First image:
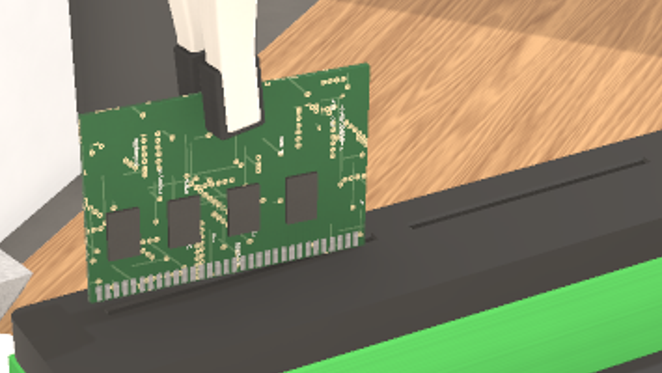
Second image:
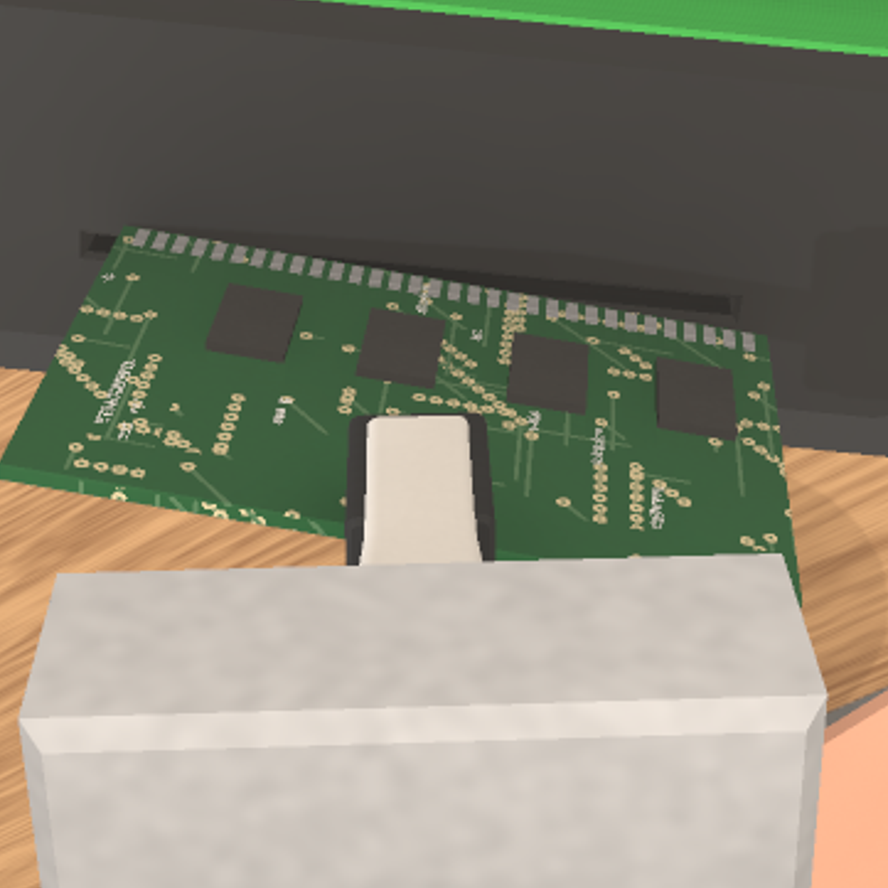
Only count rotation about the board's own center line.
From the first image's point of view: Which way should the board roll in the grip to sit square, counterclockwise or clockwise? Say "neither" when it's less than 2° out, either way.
Counterclockwise
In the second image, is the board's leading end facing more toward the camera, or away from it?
Away
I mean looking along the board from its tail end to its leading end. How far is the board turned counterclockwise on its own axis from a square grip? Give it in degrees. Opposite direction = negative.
-9
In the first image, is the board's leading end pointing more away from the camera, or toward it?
Away
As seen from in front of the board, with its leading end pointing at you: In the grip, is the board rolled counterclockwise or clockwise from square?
Counterclockwise
